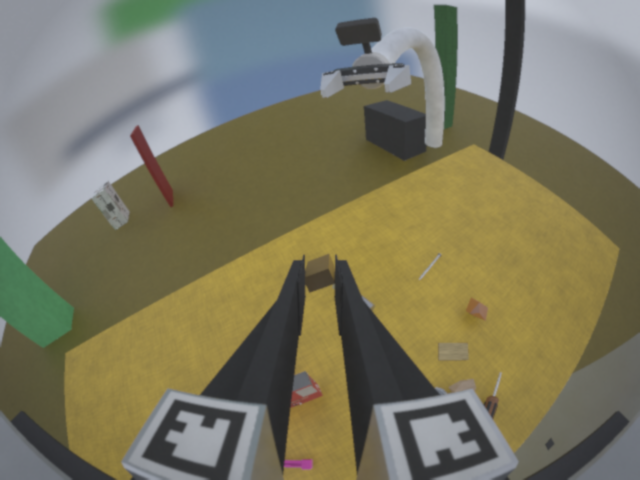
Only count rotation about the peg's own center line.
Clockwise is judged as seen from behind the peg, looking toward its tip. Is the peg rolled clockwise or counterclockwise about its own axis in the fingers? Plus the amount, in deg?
counterclockwise, 23°

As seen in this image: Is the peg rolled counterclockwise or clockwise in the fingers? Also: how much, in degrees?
counterclockwise, 23°
